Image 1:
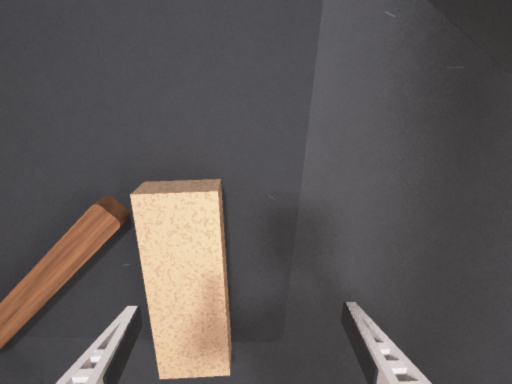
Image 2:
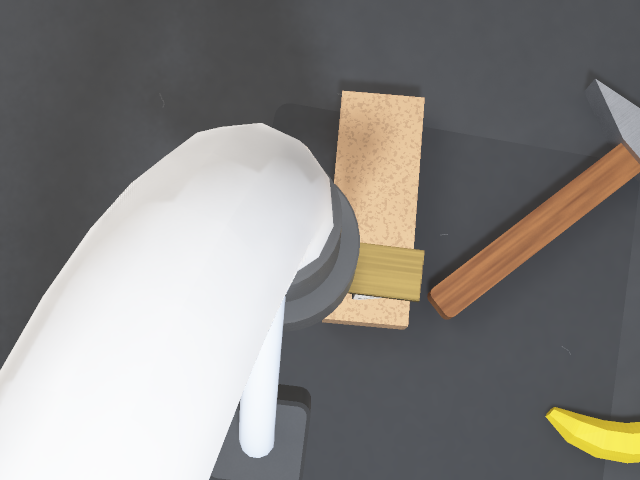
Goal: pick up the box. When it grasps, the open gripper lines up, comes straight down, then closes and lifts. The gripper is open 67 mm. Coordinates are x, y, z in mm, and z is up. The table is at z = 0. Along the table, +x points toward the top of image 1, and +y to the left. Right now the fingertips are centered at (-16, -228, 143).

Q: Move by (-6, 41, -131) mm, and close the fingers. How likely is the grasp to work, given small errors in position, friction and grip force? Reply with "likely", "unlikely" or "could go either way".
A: could go either way

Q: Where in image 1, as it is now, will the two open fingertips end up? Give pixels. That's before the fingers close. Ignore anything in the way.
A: (140, 200) and (232, 200)

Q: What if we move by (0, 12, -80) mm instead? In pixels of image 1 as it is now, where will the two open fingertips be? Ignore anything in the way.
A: (164, 219) and (280, 219)

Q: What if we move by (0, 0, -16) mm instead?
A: (154, 286) and (329, 283)

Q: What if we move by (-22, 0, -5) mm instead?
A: (152, 356) and (332, 351)

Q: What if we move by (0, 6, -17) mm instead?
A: (138, 285) and (312, 283)
